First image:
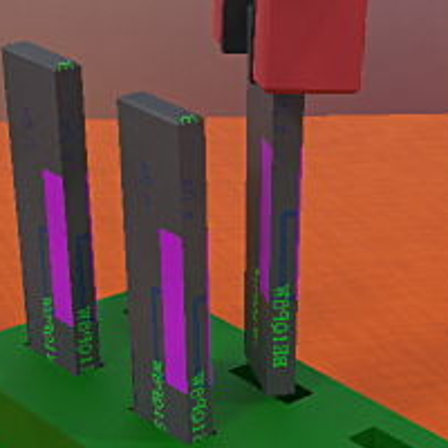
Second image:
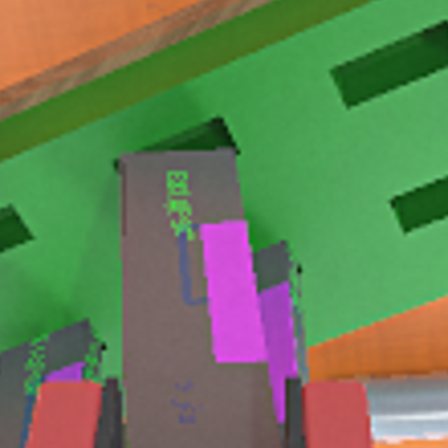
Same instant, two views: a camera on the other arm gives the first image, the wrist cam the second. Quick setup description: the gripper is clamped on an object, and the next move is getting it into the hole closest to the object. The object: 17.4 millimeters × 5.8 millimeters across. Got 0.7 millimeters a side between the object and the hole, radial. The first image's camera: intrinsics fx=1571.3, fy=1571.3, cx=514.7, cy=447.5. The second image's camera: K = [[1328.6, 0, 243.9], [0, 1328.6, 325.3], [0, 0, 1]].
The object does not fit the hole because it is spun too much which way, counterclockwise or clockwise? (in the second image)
clockwise

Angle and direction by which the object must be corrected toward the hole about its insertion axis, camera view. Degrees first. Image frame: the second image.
25° counterclockwise

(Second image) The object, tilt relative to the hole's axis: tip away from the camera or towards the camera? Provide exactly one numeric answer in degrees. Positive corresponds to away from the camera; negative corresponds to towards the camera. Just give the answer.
+1

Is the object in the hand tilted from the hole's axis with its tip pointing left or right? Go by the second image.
Left

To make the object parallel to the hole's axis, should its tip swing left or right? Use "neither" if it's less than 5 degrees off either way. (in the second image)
neither
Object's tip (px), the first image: (268, 375)
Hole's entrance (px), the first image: (270, 382)
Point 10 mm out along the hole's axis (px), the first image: (270, 338)
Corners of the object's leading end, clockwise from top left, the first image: (247, 357), (268, 355), (290, 394), (268, 396)
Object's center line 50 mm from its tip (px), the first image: (273, 148)
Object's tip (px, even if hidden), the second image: (177, 165)
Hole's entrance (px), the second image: (175, 157)
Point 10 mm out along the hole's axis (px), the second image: (175, 191)
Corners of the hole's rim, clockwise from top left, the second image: (110, 161), (221, 115), (241, 153), (132, 198)
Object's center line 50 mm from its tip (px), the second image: (194, 365)
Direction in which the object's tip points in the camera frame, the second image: [-0.08, -0.59, 0.80]
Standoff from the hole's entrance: 2 mm
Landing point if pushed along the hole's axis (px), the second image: (177, 160)
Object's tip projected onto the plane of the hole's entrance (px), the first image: (268, 382)

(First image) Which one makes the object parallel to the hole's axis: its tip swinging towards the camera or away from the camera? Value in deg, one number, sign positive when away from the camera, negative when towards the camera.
-3

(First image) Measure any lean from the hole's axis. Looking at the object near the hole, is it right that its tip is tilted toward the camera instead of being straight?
No
